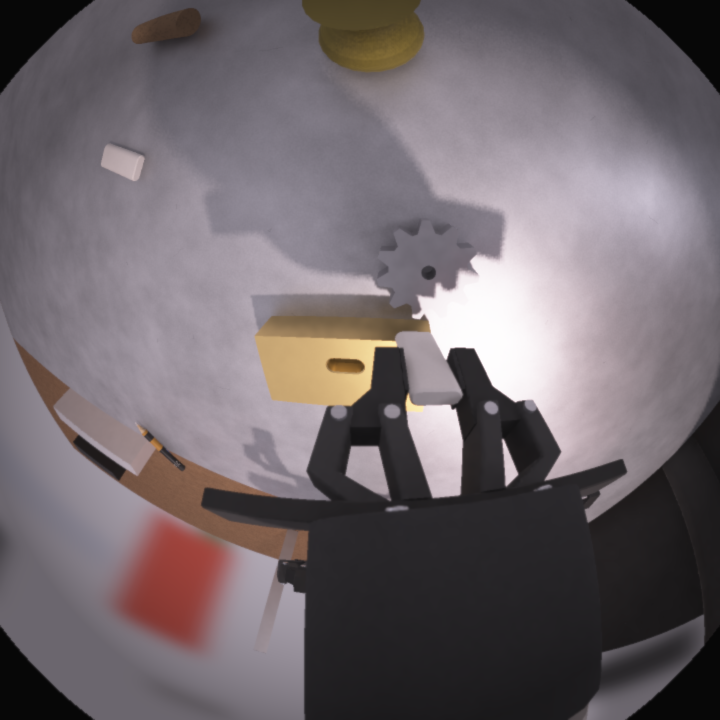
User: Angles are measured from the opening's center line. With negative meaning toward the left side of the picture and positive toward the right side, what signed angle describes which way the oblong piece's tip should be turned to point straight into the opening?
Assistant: +7°
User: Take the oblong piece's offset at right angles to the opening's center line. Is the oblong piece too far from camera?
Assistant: No
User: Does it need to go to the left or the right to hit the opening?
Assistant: left
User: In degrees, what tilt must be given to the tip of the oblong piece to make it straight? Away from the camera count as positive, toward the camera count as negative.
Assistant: -5°
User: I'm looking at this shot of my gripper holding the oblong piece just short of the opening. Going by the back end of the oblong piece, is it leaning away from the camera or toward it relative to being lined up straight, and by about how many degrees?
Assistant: Toward the camera, 5°
